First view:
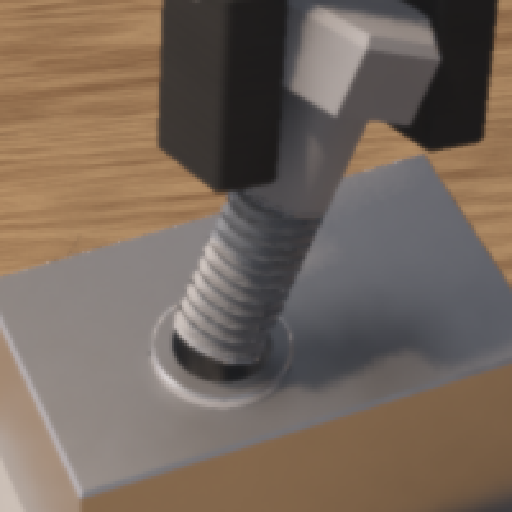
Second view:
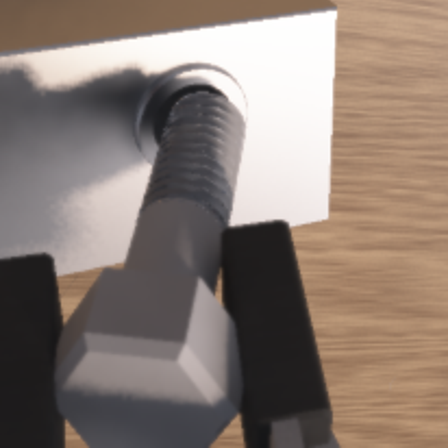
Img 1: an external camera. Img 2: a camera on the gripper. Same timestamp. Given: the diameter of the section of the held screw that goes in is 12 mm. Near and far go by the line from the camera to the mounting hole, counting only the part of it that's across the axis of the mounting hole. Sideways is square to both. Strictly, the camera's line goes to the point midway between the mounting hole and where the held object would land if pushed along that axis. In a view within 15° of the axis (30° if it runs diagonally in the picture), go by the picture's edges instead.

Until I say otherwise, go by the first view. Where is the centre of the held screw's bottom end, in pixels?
(216, 338)
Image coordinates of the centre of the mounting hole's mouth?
(221, 343)
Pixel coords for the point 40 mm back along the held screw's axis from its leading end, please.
(344, 51)
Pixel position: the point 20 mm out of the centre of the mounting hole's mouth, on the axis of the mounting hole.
(224, 233)
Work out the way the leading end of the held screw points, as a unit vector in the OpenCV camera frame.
[-0.35, 0.82, 0.45]
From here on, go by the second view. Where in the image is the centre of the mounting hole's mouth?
(193, 122)
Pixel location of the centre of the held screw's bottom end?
(207, 123)
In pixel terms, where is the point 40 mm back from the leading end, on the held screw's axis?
(148, 362)
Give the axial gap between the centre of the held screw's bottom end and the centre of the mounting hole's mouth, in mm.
2.8 mm
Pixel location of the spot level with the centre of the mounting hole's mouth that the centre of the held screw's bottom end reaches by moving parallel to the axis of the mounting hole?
(201, 114)
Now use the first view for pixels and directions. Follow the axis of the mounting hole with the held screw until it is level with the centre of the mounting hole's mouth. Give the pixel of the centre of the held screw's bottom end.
(216, 353)
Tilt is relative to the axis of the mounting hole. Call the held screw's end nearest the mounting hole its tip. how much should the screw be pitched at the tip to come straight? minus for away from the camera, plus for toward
-22°
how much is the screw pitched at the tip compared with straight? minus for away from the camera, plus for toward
+22°
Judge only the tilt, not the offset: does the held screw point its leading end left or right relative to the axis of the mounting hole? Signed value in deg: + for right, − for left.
-20
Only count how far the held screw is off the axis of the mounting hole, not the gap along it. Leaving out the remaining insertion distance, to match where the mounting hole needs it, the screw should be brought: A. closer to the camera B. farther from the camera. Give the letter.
B
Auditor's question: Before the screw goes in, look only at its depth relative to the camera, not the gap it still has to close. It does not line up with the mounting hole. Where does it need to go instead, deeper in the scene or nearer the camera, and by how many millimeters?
Deeper in the scene, 1.6 mm
